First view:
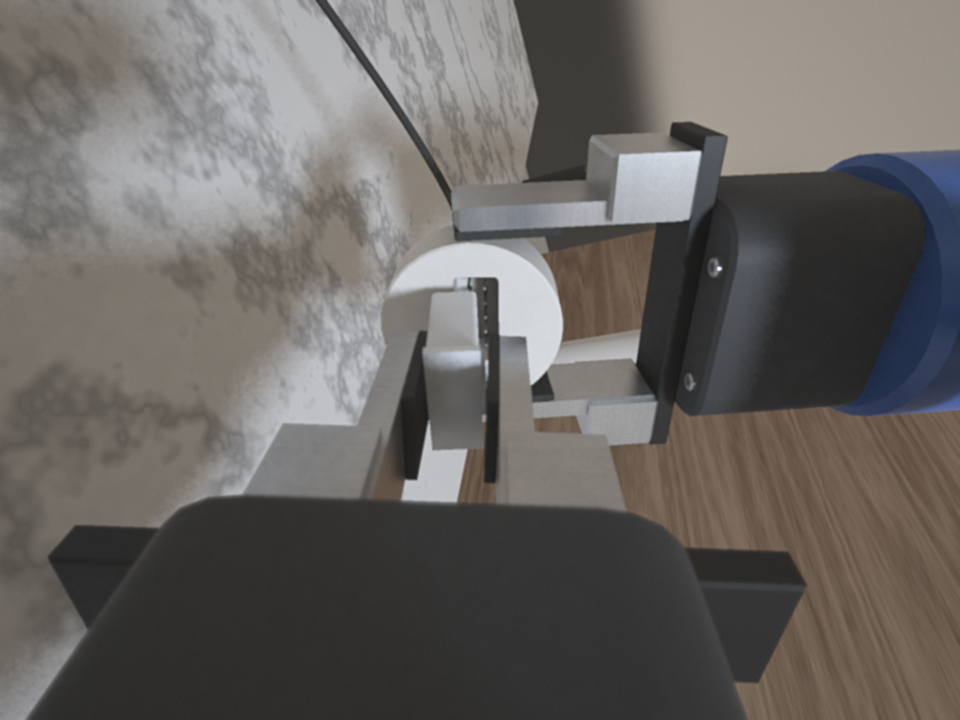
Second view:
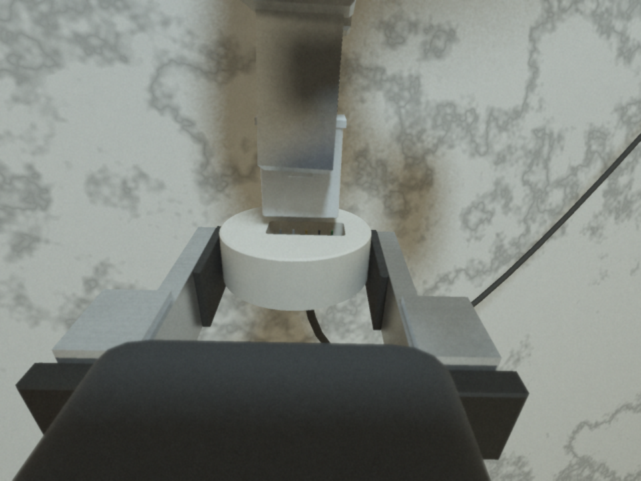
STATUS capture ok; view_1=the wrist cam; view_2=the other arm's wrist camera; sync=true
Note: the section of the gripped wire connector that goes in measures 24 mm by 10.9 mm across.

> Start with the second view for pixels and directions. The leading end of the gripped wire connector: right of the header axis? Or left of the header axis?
Left
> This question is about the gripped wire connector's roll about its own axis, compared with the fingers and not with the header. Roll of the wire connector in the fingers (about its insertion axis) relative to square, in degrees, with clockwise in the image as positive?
-3°
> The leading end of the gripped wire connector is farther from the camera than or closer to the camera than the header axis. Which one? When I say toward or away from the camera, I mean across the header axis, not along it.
Farther
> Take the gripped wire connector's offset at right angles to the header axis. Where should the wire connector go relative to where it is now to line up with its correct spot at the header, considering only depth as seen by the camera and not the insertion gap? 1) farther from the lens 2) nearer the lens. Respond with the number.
2
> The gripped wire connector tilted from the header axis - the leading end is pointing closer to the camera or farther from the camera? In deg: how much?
3° farther
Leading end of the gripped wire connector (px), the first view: (456, 334)
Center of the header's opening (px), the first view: (477, 320)
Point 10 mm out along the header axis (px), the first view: (475, 339)
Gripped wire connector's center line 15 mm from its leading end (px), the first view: (455, 365)
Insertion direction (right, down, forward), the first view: [0.02, -0.53, 0.85]
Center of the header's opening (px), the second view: (306, 228)
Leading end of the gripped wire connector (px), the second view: (301, 211)
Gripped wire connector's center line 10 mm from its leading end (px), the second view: (301, 181)
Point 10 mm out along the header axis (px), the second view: (306, 197)
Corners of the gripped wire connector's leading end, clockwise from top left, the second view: (266, 203), (337, 205), (338, 218), (262, 216)
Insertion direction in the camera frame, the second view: [-0.03, 0.92, 0.40]
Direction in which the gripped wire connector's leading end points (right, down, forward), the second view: [-0.03, 0.89, 0.45]
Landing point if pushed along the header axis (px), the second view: (301, 222)
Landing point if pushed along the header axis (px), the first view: (457, 326)
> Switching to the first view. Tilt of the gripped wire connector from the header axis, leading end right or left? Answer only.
Left
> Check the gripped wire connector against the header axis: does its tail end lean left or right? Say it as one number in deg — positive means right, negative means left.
3
